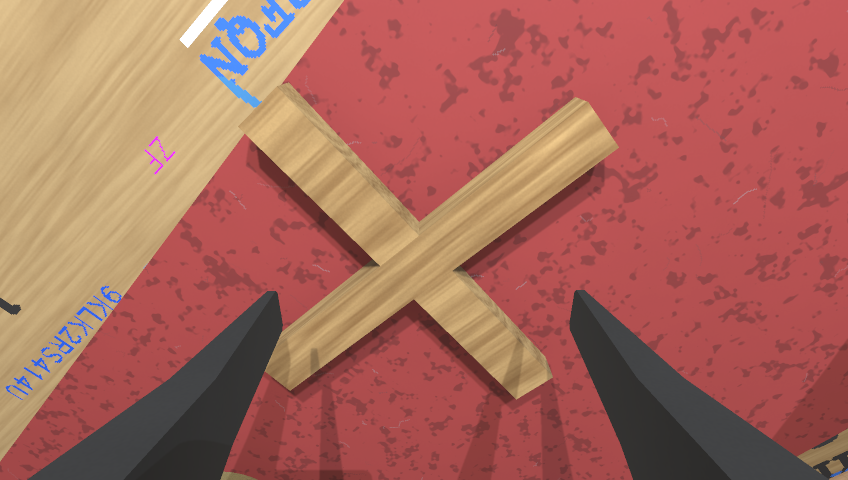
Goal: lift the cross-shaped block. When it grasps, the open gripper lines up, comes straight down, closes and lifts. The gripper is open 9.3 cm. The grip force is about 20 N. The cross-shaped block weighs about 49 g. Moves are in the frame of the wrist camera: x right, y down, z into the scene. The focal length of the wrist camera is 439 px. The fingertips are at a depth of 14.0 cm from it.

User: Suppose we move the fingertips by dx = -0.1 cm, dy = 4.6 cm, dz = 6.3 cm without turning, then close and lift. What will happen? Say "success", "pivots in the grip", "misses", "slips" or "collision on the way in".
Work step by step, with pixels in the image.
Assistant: Open fingertips: [323, 386] and [524, 386]
Their height above the table: 0.7 cm
Way in: a finger hits the cross-shaped block at [528, 386].
Answer: collision on the way in
